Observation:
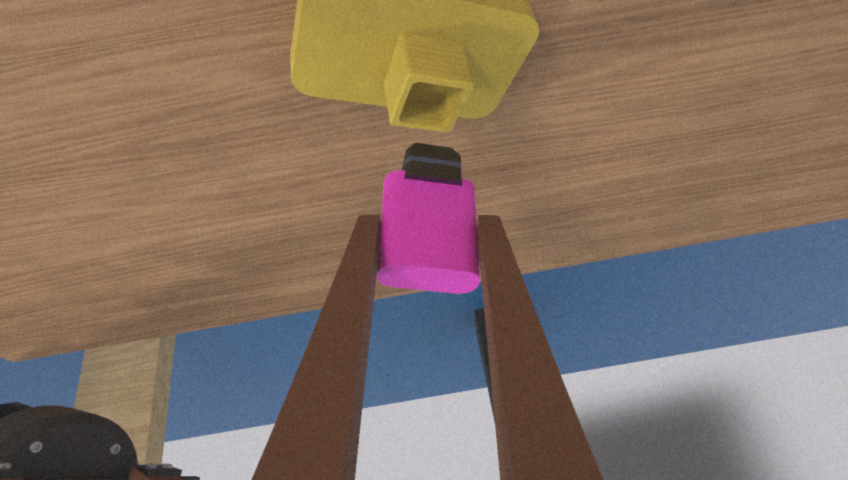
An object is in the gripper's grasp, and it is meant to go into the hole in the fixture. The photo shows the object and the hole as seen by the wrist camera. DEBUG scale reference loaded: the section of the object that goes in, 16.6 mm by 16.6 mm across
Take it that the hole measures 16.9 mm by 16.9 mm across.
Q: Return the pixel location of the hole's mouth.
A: (431, 106)

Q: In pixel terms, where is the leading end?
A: (429, 159)

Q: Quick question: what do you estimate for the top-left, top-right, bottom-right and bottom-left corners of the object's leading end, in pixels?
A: (412, 141), (454, 147), (445, 175), (405, 170)

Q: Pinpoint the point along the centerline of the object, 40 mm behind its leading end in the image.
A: (428, 270)

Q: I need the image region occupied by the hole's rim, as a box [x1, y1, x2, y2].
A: [397, 80, 466, 128]

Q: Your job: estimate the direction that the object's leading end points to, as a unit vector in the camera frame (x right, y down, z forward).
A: [0.01, -0.83, 0.56]

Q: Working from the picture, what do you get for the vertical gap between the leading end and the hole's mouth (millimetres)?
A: 12.4 mm

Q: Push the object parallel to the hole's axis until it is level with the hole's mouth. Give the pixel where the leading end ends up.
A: (423, 129)

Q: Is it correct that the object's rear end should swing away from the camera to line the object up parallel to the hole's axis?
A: Yes

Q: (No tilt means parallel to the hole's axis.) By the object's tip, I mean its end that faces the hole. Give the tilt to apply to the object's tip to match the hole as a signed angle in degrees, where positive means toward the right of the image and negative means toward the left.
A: -8°

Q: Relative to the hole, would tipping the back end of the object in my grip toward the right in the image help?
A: Yes

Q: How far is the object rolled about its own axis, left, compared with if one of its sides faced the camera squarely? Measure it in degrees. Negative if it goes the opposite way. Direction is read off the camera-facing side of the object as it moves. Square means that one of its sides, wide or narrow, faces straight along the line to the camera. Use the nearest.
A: -11

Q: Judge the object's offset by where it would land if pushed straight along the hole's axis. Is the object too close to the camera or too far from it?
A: Too far

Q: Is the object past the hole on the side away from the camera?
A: Yes

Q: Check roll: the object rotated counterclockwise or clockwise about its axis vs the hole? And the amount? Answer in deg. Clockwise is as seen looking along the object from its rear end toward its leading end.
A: Counterclockwise, 8°

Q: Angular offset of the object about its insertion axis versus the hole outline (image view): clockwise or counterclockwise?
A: counterclockwise

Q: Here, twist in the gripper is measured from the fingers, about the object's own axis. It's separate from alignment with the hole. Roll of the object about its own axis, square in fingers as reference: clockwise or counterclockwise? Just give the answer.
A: Clockwise
